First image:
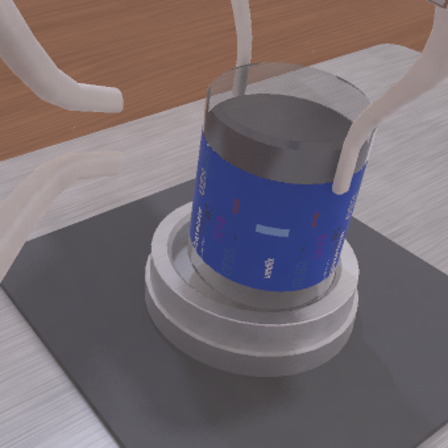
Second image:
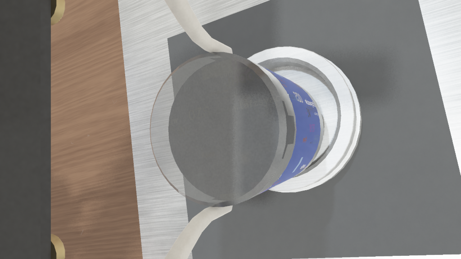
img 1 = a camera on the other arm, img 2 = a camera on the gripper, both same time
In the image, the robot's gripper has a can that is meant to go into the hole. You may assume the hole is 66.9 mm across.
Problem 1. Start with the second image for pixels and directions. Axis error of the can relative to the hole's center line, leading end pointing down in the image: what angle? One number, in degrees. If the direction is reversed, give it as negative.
-4

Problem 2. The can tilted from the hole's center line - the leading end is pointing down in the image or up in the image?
Up

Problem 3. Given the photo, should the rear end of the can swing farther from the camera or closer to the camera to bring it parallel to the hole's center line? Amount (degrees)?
1° farther
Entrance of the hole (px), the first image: (252, 251)
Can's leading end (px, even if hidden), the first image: (259, 257)
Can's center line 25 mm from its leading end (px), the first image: (269, 209)
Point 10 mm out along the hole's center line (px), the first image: (255, 231)
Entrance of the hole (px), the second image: (276, 117)
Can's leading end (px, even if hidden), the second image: (272, 129)
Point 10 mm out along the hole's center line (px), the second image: (271, 115)
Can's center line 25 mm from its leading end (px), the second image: (256, 129)
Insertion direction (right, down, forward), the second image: [0.43, 0.08, 0.90]
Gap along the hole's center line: 2 mm
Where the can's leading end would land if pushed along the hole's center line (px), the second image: (273, 129)
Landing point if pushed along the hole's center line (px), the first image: (258, 262)
